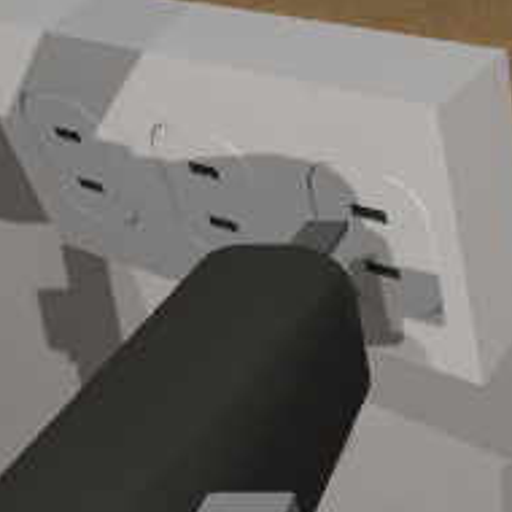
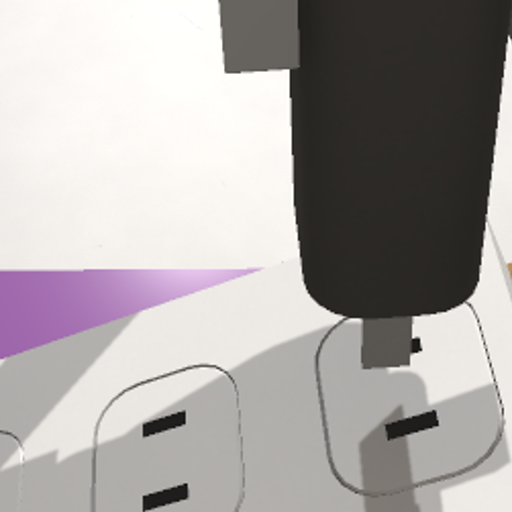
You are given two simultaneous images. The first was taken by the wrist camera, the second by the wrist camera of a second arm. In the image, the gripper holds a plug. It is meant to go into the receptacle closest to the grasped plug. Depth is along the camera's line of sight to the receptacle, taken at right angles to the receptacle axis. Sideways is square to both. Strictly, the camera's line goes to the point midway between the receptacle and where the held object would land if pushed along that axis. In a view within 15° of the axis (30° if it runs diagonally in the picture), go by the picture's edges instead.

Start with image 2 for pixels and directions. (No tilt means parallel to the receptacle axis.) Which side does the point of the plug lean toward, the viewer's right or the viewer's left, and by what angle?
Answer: The viewer's left, 21.9°
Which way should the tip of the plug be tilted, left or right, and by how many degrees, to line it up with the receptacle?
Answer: Right, 21.9 degrees
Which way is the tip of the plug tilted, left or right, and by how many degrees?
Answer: Left, 21.9 degrees
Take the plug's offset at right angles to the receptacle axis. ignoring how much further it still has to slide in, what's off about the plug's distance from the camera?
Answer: it's too far
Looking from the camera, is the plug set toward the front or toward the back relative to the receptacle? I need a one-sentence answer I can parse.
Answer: It is set toward the back.
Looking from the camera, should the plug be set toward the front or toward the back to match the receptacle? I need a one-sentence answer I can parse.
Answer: It should be set toward the front.
